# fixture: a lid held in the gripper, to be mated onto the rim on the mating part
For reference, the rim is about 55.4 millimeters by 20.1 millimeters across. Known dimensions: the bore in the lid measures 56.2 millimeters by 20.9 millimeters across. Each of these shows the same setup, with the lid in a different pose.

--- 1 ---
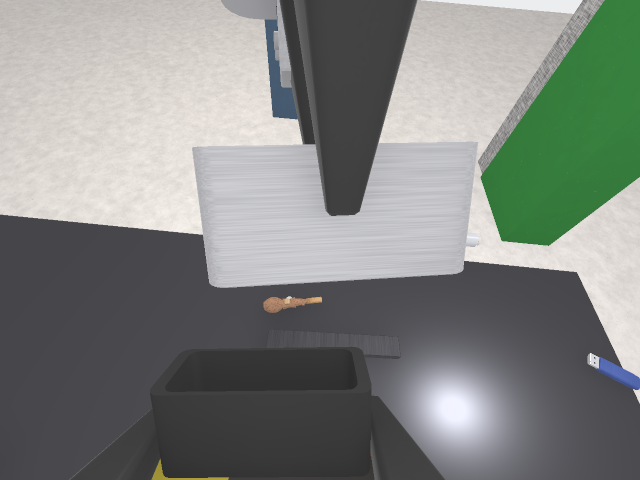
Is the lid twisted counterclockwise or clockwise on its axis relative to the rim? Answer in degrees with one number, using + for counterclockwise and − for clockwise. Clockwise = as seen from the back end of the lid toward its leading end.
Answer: 6
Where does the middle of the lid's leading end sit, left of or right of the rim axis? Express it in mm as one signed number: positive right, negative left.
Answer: 19.2
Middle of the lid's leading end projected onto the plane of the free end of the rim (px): (335, 366)
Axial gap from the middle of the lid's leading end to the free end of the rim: 29.1 mm

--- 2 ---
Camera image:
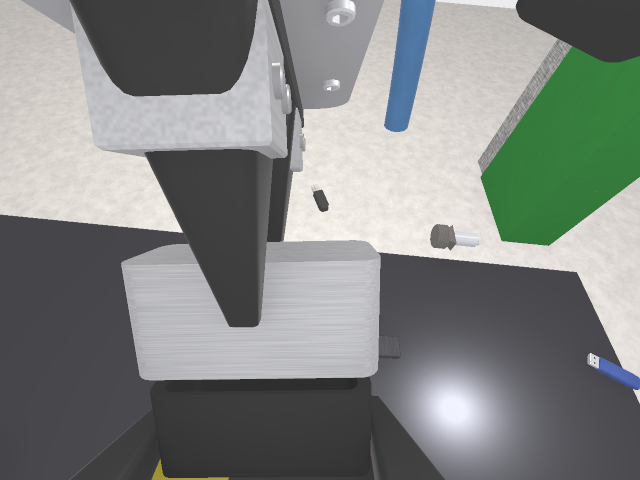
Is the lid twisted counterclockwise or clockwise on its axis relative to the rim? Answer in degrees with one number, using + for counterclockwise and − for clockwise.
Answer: 0
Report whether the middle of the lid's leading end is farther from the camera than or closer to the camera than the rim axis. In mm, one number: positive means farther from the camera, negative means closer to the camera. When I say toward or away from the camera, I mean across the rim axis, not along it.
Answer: 0.0
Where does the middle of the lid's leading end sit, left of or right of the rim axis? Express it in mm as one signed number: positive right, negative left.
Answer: 0.0
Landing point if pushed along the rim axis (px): (265, 368)
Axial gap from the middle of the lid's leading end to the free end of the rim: 5.0 mm

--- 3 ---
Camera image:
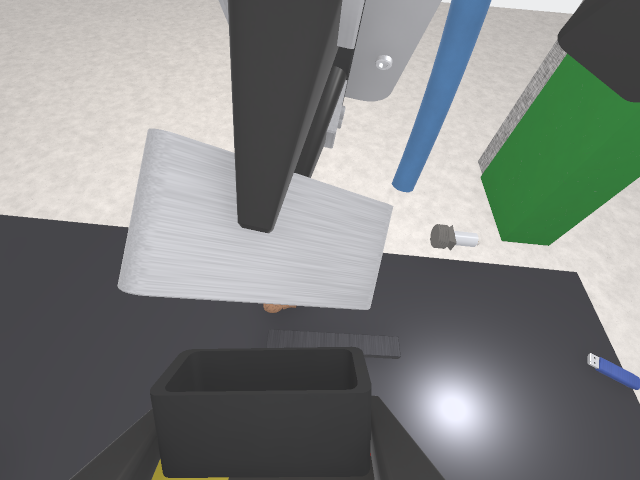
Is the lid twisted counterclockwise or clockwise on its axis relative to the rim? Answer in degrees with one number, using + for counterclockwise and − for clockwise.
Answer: 30
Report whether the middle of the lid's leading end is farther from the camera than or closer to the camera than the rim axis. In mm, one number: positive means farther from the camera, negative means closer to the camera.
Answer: -2.6
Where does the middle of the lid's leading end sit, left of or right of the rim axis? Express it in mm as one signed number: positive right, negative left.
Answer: -0.2
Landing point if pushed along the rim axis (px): (265, 374)
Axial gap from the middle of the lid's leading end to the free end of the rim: 23.6 mm
